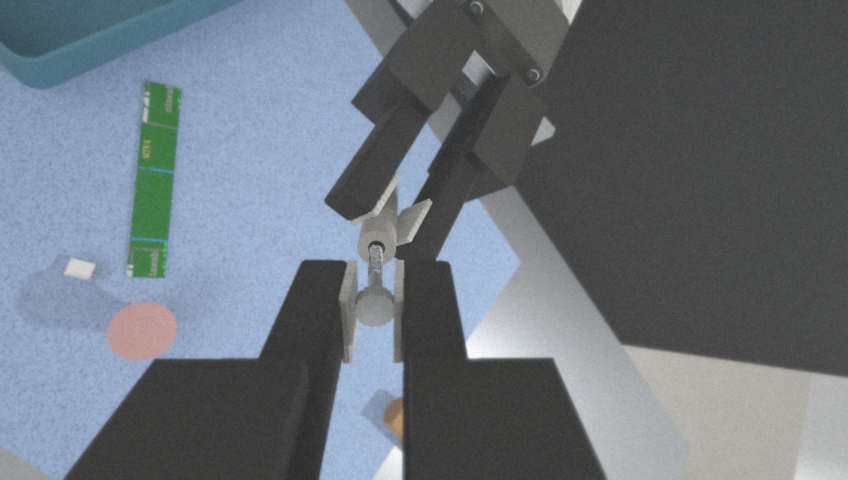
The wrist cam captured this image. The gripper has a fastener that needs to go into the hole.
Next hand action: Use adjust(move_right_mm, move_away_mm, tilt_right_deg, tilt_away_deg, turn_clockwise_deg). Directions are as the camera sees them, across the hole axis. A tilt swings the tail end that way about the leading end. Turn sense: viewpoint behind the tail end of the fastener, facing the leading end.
adjust(0.1, 1.9, -3, -2, 0)

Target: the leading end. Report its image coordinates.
[375, 250]

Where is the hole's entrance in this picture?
[376, 248]

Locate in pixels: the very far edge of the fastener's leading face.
[375, 256]

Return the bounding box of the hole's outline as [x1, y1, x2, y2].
[367, 240, 385, 255]

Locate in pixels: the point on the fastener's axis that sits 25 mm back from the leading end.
[375, 303]

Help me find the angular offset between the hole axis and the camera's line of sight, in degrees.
27 deg

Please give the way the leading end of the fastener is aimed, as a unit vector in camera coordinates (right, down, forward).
[-0.09, -0.48, 0.87]

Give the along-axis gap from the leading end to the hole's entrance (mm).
5.0 mm

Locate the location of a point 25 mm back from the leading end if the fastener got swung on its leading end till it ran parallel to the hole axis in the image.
[369, 299]

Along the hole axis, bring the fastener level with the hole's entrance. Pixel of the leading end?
[376, 242]
